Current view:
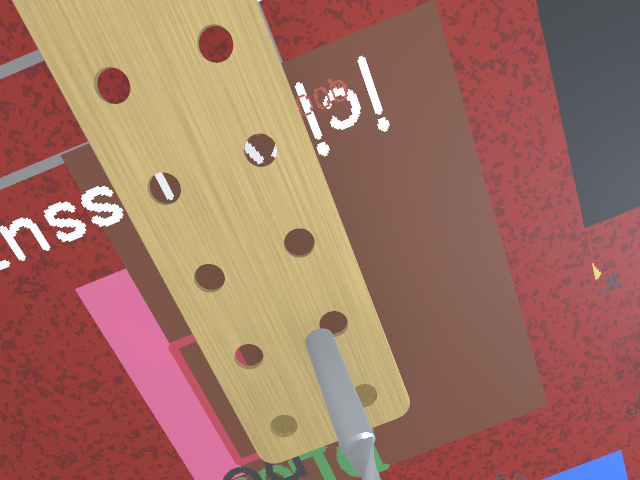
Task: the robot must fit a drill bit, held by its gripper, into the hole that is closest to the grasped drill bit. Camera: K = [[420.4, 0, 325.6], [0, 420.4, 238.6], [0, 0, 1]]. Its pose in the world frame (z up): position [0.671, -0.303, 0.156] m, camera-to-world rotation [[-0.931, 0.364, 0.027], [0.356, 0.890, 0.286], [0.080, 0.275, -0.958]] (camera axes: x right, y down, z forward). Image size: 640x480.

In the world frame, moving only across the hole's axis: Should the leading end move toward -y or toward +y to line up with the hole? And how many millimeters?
1.1 mm +y

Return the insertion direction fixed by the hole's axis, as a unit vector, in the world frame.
[0.00, 0.00, -1.00]

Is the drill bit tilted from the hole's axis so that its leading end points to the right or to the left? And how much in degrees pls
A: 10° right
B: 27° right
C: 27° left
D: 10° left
D

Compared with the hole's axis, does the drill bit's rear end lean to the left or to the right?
right

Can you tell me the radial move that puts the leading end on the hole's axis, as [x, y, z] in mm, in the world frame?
[-5.9, 1.1, 0.0]

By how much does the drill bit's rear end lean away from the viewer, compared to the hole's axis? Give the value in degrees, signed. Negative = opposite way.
19

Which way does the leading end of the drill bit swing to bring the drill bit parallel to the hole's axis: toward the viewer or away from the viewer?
away

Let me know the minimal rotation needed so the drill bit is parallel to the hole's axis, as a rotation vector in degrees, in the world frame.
[21, 5, 0]

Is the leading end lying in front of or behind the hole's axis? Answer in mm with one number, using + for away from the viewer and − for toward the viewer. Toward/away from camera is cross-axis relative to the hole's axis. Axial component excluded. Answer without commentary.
0.2

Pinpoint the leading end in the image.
(318, 337)

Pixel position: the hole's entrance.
(333, 324)

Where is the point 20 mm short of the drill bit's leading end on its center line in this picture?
(336, 384)

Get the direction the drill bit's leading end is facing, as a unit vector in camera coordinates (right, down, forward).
[-0.29, -0.54, 0.80]

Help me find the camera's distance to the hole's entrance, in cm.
15.2 cm

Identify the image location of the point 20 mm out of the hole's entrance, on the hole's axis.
(339, 354)

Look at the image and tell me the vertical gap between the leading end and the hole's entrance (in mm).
6.6

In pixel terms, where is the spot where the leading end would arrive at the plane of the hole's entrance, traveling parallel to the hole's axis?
(317, 327)

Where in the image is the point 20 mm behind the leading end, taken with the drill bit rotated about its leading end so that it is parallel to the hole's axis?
(322, 371)
